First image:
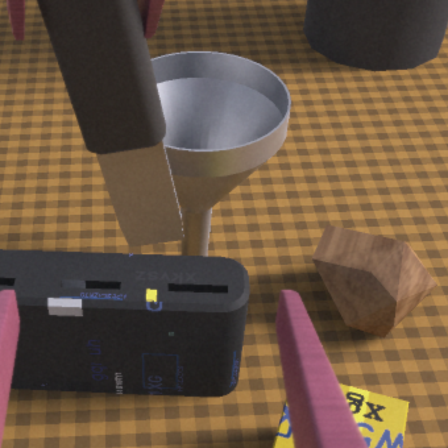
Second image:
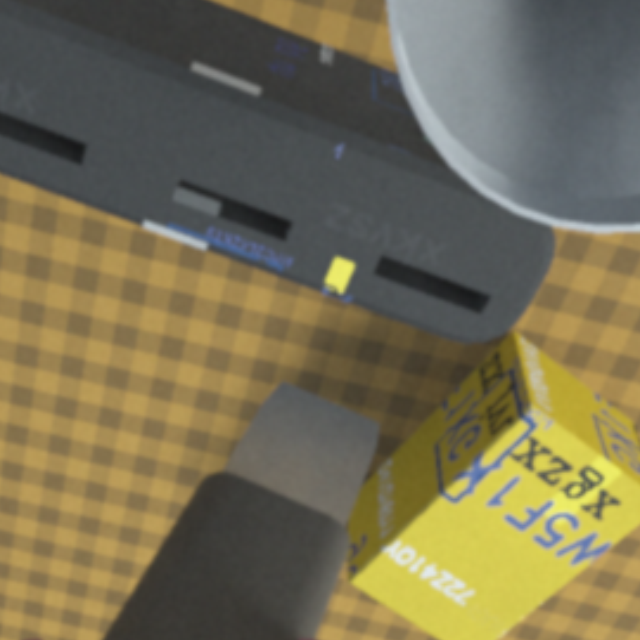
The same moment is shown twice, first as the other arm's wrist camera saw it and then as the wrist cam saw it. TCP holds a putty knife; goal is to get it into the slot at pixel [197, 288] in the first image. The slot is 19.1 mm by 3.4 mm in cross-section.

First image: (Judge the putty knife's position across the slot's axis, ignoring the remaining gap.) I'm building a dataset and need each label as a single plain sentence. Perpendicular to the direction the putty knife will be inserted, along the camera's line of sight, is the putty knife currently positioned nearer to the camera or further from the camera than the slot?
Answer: It is positioned nearer to the camera.
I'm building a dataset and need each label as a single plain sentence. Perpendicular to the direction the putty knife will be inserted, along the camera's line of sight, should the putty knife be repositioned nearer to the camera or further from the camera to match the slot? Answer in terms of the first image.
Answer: It should be repositioned further from the camera.
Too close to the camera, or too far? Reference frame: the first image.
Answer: Too close.
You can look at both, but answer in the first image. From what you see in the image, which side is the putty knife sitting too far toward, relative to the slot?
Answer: The left
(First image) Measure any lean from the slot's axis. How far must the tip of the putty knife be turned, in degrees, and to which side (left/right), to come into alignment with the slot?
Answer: 11 degrees, left
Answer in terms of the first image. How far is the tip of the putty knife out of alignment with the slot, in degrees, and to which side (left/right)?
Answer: 11 degrees, right
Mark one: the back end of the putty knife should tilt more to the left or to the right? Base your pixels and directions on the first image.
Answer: right
